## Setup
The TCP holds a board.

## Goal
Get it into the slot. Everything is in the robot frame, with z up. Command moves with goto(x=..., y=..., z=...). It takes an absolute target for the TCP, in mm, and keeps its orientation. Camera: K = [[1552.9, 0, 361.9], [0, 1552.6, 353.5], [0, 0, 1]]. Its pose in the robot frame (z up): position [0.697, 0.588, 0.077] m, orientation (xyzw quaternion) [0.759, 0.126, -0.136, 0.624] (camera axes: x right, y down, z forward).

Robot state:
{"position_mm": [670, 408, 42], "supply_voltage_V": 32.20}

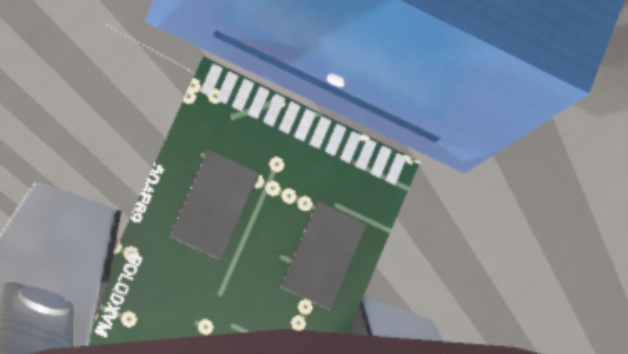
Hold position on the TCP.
goto(x=670, y=408, z=42)

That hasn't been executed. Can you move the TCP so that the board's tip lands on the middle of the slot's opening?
goto(x=671, y=409, z=39)
